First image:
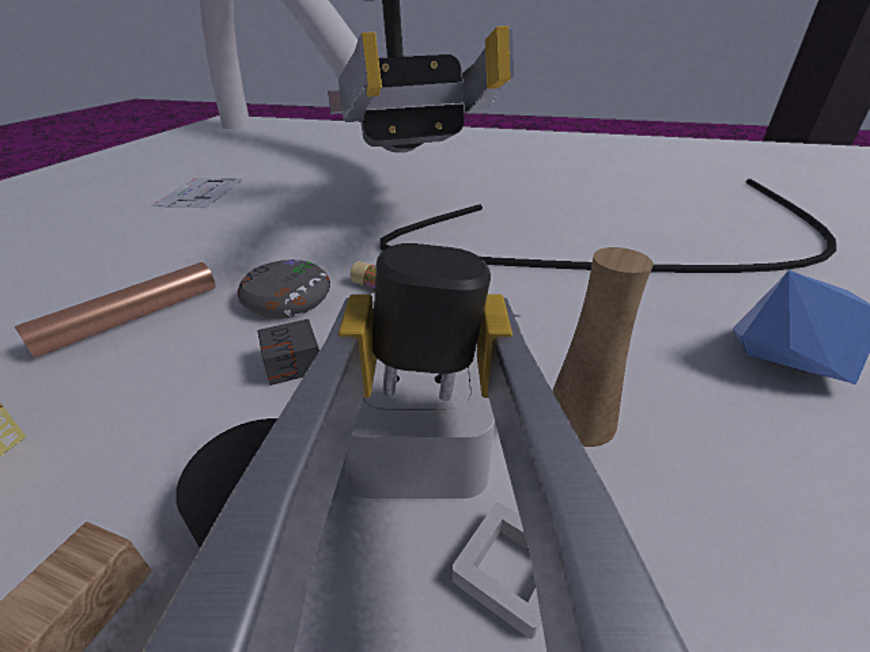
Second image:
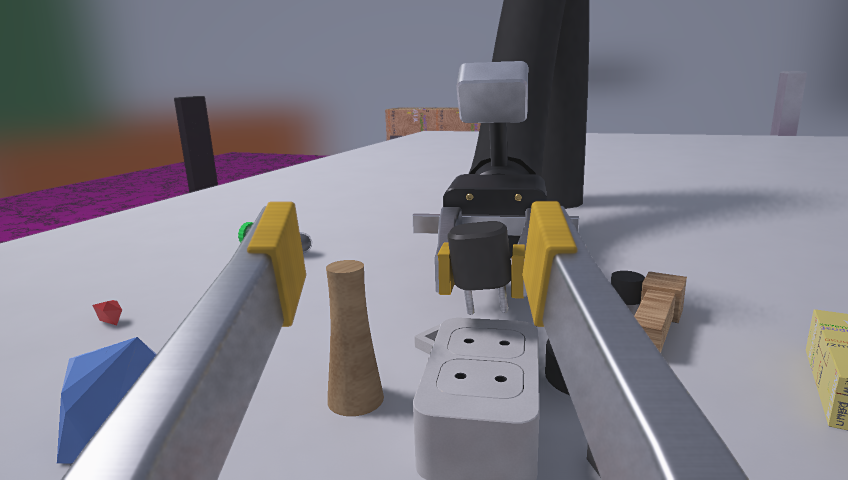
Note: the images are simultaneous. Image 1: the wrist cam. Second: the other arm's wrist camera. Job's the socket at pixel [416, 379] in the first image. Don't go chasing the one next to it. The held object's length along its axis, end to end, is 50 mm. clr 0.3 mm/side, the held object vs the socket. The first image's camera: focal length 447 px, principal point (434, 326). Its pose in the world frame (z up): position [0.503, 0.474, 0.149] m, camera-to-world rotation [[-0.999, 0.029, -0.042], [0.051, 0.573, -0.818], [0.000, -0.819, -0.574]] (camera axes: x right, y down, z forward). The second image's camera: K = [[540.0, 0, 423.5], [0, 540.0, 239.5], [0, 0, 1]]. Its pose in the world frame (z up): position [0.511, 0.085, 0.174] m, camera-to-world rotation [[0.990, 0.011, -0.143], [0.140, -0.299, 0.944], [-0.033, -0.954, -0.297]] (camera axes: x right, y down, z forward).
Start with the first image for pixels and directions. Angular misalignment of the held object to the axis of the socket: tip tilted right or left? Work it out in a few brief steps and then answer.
Tip at (417, 394)
50 mm back along its center line: (434, 260)
If it were straight, that would be at (412, 261)
The difference has a component of 22.2 px right
At about 3.64 px/mm, that's 22.2 / 3.64 = 6.1 mm
Its top leans asin(6.1 / 50) = 7° that way, so its tip points left
Answer: left
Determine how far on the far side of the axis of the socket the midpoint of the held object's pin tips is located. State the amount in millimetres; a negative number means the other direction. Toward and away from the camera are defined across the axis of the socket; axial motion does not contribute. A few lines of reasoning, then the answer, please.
The first image: tip at (417, 394), socket at (416, 379)
The second image: tip at (487, 312), socket at (486, 341)
Let g be the gap along the axis, d the offset away from the first image's camera, and s the offset to the right in the first image
s ≈ -0.2 mm
In the first image it looks -5.3 mm out along the axis: 0.75 g + 0.67 d = -5.3
In the second image it looks 16.3 mm out along the axis: 0.88 g - 0.47 d + 0.01 s = 16.3
Solving: g = 8.9 mm, d = -17.9 mm
Answer: -17.9
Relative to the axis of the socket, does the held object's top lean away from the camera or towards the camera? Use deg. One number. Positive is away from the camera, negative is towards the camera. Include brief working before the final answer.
If it were straight, the held object would be seen about 46° from end-on
It's seen about 48° from end-on
Its top leans 48 - 46 = 2° away from the camera, so its tip points towards the camera
Answer: 2
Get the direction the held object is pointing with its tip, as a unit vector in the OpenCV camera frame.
[-0.12, 0.83, 0.55]
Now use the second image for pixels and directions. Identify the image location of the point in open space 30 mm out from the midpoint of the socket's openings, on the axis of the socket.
(486, 290)
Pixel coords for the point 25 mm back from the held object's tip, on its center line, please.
(482, 271)
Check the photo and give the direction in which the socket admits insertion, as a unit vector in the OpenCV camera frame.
[0.03, 0.95, 0.30]
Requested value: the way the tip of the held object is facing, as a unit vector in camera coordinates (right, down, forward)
[0.16, 0.94, 0.30]
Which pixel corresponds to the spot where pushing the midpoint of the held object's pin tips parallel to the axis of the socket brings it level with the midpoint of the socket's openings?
(487, 326)
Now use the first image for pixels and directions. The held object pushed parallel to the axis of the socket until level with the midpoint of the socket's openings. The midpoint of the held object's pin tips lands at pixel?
(417, 413)
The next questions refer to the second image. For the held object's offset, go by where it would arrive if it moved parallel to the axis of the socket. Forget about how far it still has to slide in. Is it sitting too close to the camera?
No
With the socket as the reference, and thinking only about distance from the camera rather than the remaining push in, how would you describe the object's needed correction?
Closer to the camera
